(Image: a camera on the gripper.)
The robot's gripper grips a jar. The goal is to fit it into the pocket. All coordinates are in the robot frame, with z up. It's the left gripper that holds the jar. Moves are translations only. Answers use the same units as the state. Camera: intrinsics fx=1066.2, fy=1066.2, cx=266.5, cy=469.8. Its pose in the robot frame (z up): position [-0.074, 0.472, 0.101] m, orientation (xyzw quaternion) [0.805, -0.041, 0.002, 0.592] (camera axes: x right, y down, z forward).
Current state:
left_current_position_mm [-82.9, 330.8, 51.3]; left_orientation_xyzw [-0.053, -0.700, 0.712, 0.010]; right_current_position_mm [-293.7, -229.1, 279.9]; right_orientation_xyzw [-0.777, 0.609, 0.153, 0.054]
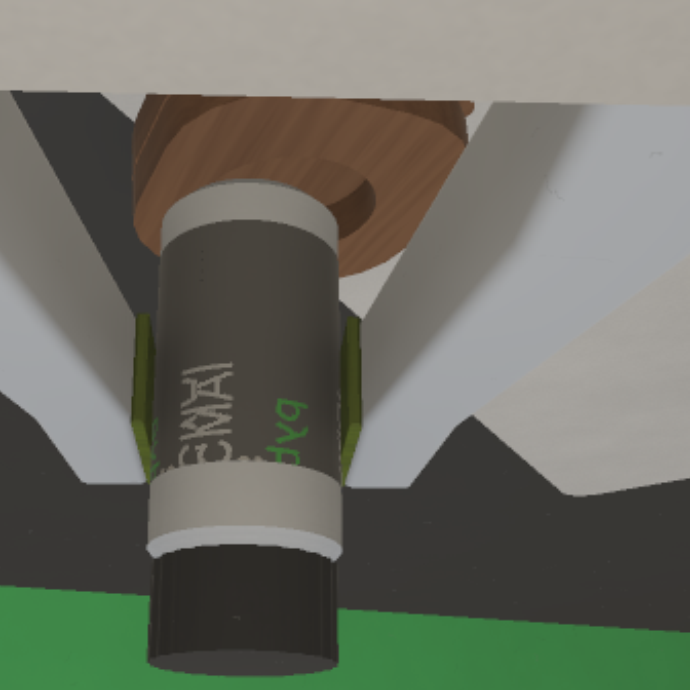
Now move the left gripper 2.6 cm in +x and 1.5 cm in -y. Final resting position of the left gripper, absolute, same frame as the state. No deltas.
[-56.9, 315.8, 51.3]

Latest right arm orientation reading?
[-0.777, 0.609, 0.153, 0.054]

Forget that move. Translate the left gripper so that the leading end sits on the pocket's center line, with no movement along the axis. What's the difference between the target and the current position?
[5.1, -12.4, 0.0]
